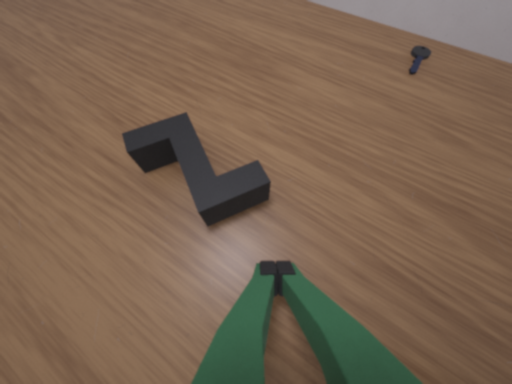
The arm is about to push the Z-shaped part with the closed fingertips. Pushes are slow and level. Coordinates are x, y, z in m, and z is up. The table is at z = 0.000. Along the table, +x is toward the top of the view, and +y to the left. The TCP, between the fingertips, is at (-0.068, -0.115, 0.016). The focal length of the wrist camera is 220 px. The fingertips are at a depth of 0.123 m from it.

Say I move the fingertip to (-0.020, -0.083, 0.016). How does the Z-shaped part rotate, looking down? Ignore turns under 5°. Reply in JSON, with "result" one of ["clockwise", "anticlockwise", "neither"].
{"result": "neither"}

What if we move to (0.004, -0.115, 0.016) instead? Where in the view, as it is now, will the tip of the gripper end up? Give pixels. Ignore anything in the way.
(271, 162)
